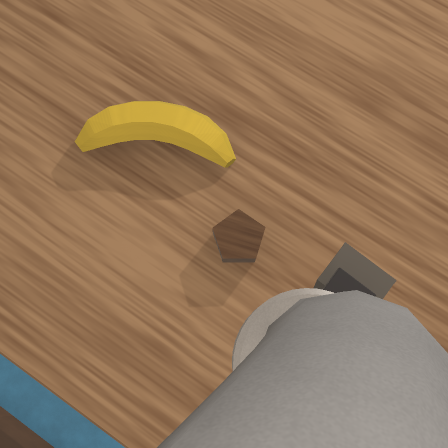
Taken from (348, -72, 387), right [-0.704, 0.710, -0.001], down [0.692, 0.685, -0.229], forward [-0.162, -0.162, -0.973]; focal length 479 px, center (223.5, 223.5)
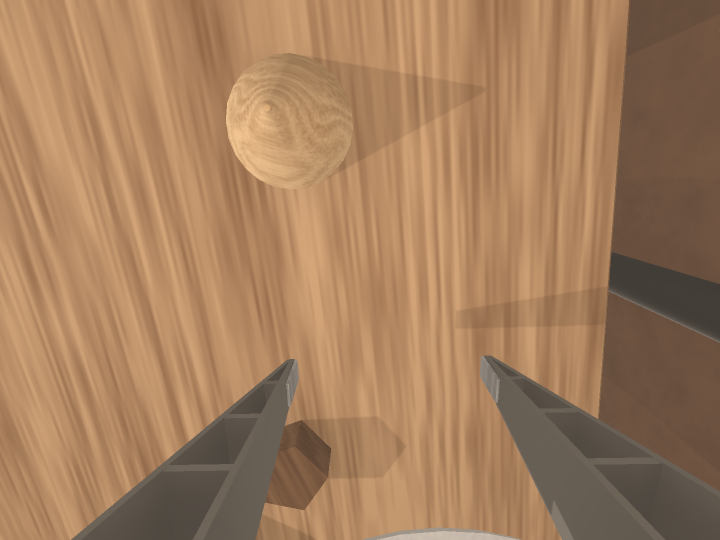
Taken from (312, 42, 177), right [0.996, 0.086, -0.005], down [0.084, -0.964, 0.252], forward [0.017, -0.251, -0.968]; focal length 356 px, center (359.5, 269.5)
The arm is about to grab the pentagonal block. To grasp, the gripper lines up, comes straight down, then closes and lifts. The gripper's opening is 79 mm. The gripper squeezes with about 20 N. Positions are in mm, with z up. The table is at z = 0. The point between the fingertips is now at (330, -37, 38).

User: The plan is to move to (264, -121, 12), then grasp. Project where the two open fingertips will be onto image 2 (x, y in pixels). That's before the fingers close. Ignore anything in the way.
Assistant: (181, 469) and (322, 467)

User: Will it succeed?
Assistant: No.
